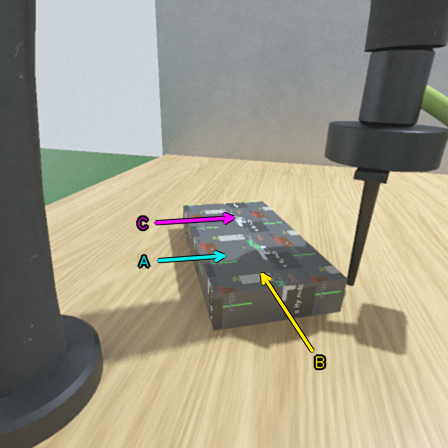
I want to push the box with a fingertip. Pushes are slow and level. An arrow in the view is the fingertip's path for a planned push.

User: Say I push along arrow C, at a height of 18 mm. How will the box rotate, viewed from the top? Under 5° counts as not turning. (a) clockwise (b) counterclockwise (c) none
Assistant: a
